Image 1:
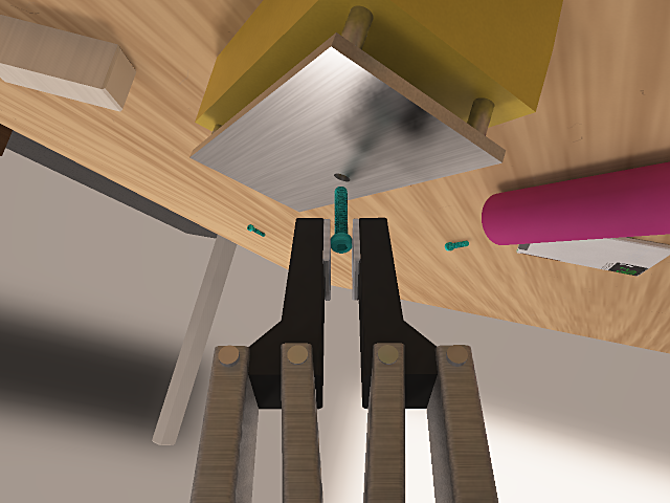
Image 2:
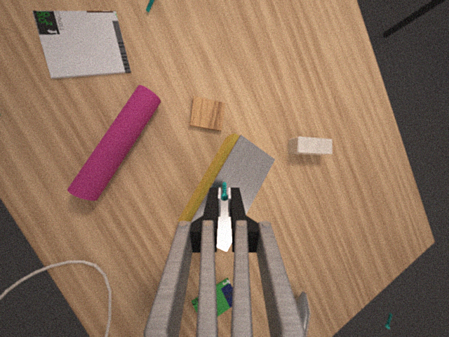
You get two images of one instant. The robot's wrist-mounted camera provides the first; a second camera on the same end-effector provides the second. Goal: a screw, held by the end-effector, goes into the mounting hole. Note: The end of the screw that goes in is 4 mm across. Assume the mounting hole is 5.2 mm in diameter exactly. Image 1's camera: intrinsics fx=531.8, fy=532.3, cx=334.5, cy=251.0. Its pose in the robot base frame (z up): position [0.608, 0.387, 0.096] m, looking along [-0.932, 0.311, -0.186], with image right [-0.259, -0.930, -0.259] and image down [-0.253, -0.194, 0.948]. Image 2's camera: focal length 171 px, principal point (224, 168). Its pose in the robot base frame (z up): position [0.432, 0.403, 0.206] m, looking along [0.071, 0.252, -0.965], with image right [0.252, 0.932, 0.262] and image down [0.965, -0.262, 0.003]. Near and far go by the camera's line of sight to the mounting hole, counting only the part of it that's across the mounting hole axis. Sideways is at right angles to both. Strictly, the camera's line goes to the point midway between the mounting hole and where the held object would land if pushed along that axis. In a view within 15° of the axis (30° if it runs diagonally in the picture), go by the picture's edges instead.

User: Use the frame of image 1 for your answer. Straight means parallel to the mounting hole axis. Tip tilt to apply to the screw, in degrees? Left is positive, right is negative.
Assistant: -14°
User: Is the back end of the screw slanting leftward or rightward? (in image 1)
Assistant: It slants rightward.
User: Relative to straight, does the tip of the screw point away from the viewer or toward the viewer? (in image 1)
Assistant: away
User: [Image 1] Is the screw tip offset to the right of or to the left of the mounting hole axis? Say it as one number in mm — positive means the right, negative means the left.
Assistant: 1.0
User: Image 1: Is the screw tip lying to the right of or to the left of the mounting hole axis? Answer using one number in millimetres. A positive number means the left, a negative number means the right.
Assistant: -1.0
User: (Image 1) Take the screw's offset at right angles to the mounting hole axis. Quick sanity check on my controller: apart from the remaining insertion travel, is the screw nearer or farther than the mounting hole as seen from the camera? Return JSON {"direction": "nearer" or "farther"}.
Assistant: {"direction": "farther"}
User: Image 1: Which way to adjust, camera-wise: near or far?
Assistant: Near.
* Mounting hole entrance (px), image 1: (342, 177)
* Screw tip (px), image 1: (340, 190)
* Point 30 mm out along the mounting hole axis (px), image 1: (309, 269)
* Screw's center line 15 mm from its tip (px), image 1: (341, 226)
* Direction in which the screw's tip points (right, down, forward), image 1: [0.00, -0.78, 0.63]
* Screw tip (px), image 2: (224, 183)
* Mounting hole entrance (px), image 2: (224, 187)
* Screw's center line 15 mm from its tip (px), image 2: (224, 192)
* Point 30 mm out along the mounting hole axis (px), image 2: (236, 193)
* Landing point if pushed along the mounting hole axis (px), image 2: (223, 183)
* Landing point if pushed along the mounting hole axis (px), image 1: (343, 183)
